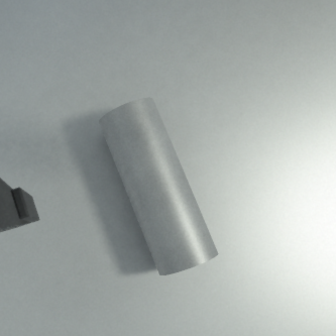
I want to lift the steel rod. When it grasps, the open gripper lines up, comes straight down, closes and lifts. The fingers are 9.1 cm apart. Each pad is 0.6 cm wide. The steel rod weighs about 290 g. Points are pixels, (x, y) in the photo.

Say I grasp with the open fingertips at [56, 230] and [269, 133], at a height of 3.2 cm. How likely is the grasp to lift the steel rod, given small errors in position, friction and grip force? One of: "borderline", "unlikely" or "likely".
unlikely
